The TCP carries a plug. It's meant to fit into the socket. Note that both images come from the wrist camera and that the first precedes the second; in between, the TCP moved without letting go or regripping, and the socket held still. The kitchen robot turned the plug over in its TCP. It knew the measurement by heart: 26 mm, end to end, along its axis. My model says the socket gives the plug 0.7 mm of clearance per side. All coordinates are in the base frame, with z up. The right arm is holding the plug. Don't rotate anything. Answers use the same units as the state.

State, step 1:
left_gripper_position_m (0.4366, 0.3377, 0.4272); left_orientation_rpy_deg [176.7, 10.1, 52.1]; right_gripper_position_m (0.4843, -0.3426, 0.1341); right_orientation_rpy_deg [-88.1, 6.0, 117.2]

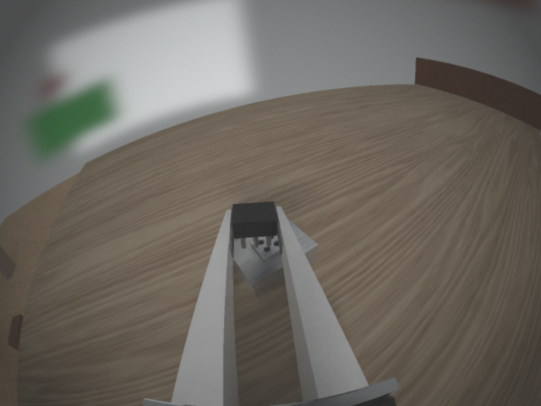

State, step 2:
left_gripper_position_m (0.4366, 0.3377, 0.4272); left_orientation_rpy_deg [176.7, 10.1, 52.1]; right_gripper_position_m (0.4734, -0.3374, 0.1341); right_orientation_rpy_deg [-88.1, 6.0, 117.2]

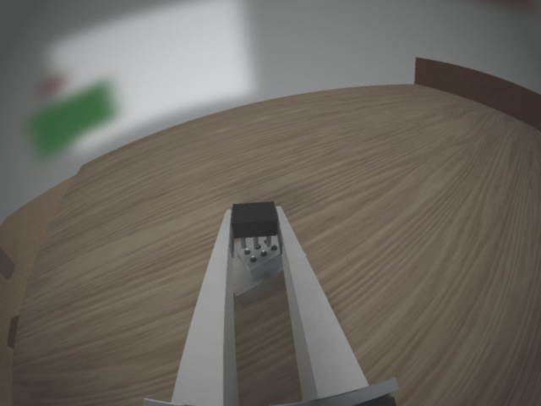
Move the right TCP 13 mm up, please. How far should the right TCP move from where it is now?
(0.0000, 0.0000, 0.0130)
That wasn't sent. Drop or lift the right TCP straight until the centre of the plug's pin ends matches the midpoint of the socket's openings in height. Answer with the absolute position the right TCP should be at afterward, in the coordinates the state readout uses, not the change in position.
(0.4734, -0.3374, 0.1268)
